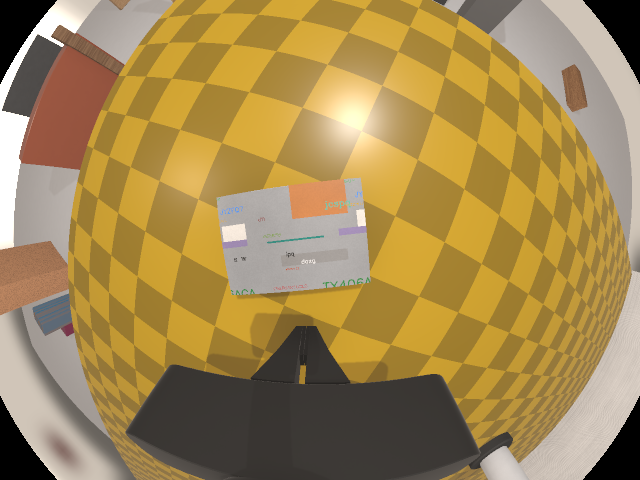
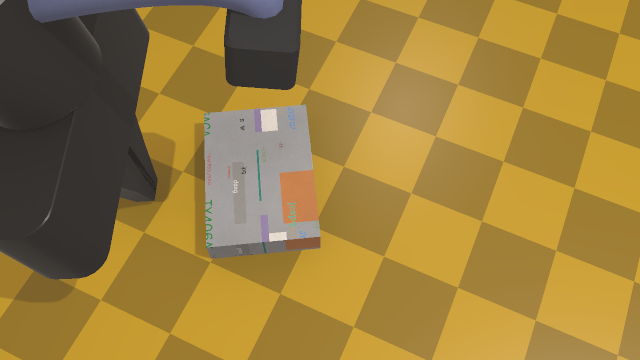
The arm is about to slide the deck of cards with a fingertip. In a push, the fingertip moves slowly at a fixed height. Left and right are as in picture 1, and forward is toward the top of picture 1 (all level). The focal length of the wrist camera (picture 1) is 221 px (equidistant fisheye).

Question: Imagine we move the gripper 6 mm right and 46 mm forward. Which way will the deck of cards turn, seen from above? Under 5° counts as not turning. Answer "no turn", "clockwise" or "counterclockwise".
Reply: counterclockwise

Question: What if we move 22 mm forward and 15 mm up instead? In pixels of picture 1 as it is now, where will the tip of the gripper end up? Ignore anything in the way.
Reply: (304, 311)
